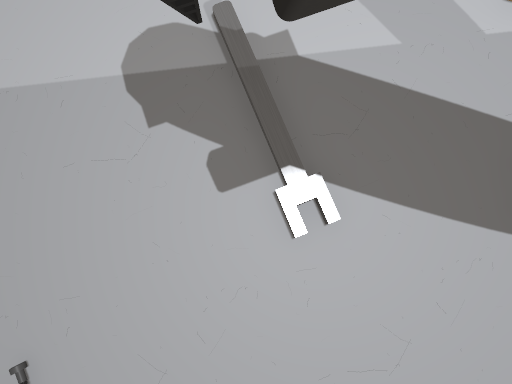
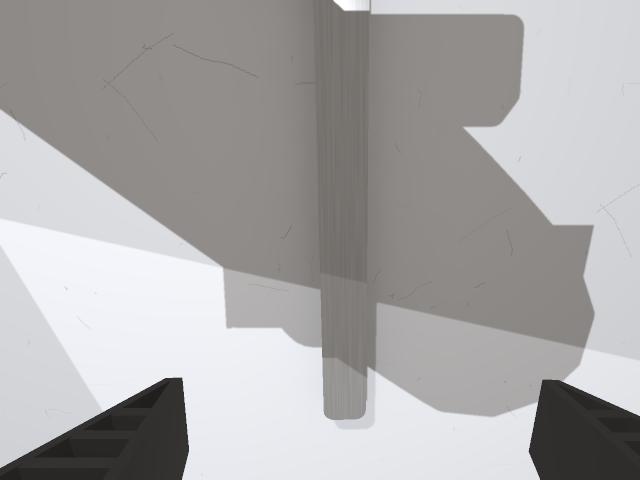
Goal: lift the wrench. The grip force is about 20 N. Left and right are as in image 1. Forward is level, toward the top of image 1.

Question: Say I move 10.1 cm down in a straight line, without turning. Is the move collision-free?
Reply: Yes
